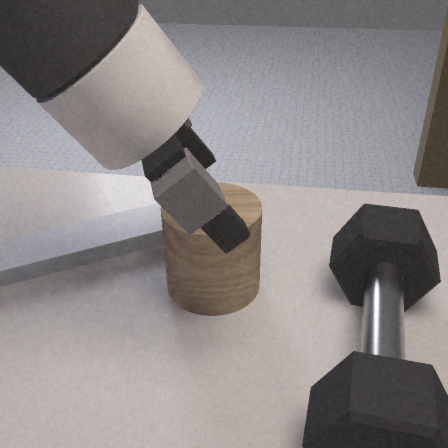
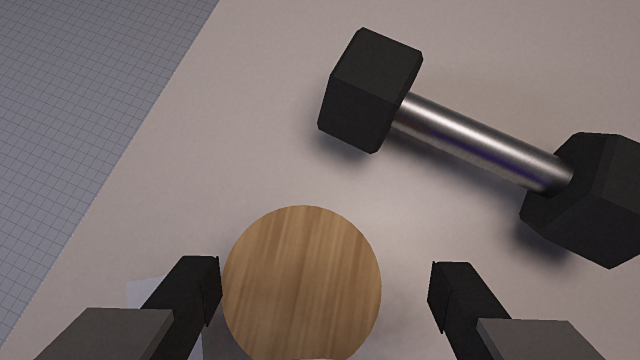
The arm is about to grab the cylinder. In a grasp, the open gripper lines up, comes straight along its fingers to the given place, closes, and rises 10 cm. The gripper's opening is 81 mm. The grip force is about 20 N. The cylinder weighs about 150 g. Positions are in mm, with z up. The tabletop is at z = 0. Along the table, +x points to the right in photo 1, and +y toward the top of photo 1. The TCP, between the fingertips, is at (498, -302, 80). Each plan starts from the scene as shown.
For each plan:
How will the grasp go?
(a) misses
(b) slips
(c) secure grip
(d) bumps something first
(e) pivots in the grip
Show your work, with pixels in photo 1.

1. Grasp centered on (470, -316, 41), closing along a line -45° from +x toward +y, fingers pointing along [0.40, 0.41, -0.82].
Open fingertips: (139, 234) and (219, 286)
Their height above the table: 41 mm
Way in: clear.
The fingers overlap it by 15 mm from their tips.
They meet a corner or a slope.
That's too steep for friction to hold.
Answer: b

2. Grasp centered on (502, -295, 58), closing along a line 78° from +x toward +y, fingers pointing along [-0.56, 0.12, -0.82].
Open fingertips: (211, 254) and (235, 191)
Their height above the table: 58 mm
Way in: clear.
The fingers overlap it by 18 mm from their tips.
Width at the pads: 67 mm
Once gripped, the pads press on it head-on.
Weight: about 150 g
Center of mass: (212, 247)
The pads can hold that.
Answer: c

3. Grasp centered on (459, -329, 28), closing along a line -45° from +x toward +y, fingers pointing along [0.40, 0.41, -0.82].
Open fingertips: (122, 260) and (201, 315)
Their height above the table: 28 mm
Way in: clear.
Between the pads: nothing. They close 10 mm to the side of it.
Answer: a

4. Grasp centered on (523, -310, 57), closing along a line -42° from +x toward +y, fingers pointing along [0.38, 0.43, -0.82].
Open fingertips: (211, 212) and (308, 257)
Their height above the table: 57 mm
Way in: a finger hits the cylinder at (193, 210).
Answer: d

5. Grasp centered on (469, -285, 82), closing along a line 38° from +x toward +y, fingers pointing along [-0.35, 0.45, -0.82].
Open fingertips: (121, 201) and (223, 164)
Their height above the table: 82 mm
Way in: clear.
Between the pads: nothing. They close 12 mm short of it.
Answer: a

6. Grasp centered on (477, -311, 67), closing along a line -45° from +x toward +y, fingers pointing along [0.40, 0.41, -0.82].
Open fingertips: (146, 199) and (230, 247)
Their height above the table: 67 mm
Way in: clear.
The fingers overlap it by 6 mm from their tips.
They meet a corner or a slope.
That's too steep for friction to hold.
Answer: b
